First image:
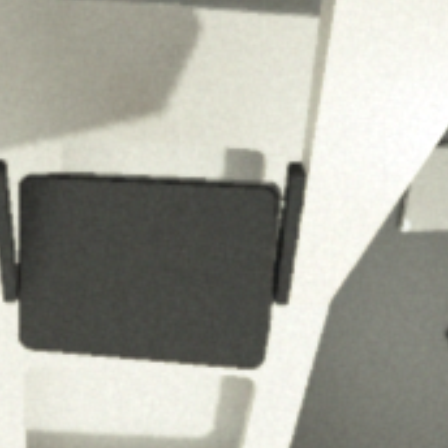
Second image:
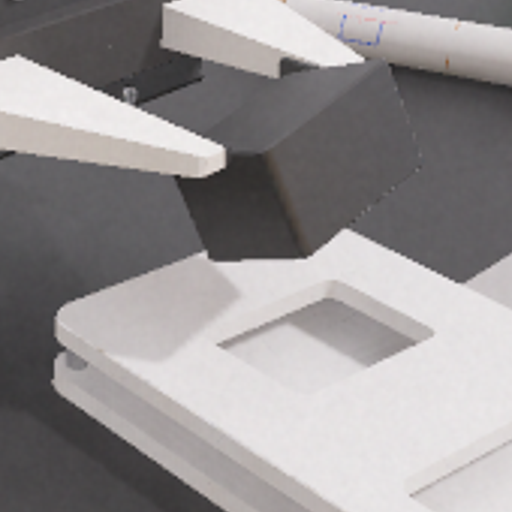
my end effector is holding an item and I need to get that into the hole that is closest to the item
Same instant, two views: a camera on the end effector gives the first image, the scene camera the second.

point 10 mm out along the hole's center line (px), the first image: (160, 235)
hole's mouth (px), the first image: (158, 210)
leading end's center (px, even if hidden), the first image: (165, 255)
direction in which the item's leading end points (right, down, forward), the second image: [0.42, 0.85, 0.32]
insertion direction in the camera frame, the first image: [-0.01, -0.64, 0.77]
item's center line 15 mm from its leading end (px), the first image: (150, 266)
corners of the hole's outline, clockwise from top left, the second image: (197, 333), (333, 276), (441, 333), (303, 397)
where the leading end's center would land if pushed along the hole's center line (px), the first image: (160, 188)
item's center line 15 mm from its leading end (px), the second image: (289, 146)
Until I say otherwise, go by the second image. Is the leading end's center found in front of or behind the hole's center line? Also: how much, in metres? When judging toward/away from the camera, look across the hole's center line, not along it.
behind, 0.0029 m
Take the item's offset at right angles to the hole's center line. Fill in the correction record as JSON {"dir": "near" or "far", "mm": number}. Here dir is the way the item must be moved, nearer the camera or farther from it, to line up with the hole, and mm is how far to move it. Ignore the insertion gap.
{"dir": "near", "mm": 2.9}
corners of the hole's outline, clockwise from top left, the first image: (60, 136), (270, 150), (245, 276), (58, 265)
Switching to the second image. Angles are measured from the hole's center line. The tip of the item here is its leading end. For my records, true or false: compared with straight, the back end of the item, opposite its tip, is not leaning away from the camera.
False
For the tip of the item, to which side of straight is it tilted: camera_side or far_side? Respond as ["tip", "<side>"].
["tip", "camera_side"]
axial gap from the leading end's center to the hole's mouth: 0.0256 m
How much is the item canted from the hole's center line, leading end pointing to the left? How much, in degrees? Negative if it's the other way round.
-27
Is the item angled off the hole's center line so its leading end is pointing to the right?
yes
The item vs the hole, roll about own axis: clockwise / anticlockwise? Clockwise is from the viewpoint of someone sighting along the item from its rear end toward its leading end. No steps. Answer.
anticlockwise
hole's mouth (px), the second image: (319, 333)
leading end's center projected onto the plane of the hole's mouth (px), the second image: (300, 323)
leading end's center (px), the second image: (316, 213)
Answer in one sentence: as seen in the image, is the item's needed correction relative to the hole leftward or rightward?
Its needed correction is rightward.
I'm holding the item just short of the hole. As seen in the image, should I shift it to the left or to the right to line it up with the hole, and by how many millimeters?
To the right, 4.1 mm
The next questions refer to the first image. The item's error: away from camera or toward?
Toward the camera.
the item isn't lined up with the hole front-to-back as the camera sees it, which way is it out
forward, toward the camera
